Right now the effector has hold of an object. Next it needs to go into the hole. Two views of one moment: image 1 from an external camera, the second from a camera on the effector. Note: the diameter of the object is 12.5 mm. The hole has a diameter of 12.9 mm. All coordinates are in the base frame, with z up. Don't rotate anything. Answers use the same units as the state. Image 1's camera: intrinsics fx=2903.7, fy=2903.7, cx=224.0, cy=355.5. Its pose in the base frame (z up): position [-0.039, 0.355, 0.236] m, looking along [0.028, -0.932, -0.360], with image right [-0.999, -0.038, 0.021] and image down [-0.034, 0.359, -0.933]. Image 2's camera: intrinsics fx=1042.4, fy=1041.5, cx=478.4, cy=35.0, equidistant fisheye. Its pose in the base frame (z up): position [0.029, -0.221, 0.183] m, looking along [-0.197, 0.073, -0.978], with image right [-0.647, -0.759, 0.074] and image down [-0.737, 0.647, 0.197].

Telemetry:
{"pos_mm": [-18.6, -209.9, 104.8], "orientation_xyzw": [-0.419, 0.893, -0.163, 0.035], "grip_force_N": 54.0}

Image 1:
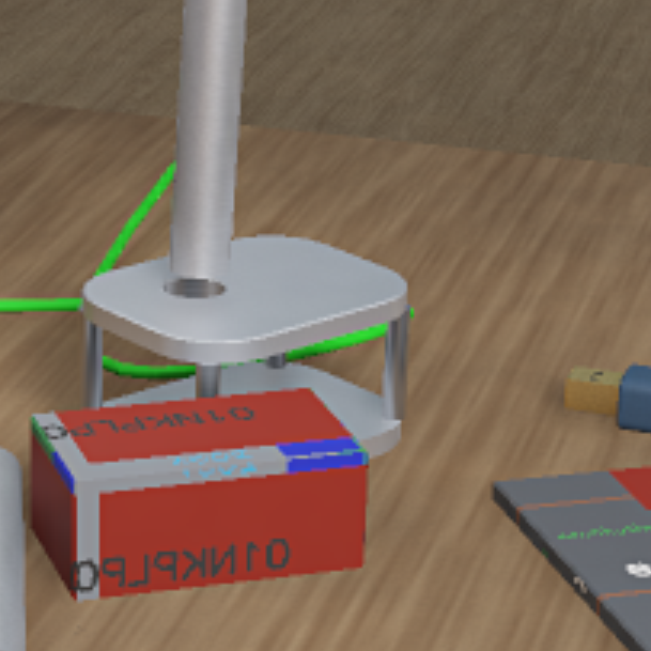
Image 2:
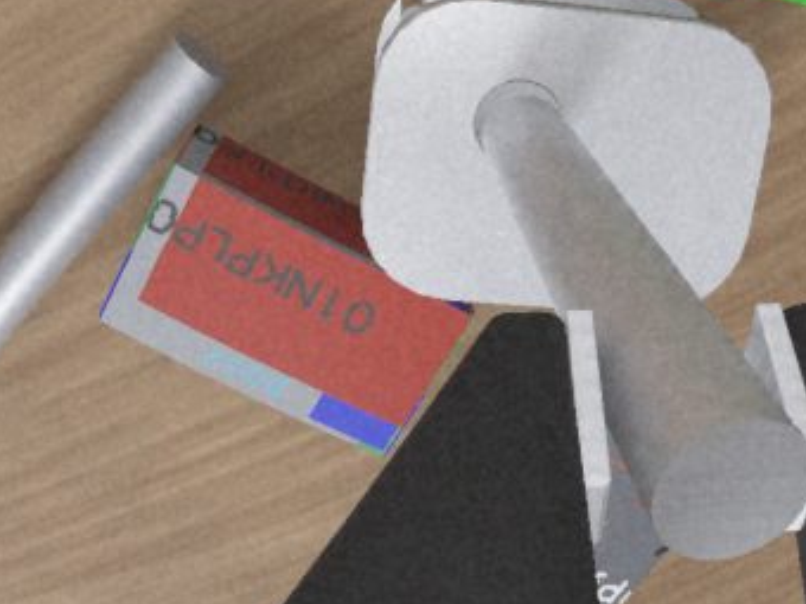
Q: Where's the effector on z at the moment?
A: 104.8
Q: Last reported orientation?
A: [-0.419, 0.893, -0.163, 0.035]
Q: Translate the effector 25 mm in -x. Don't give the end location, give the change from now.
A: [-25.0, 0.0, 0.0]
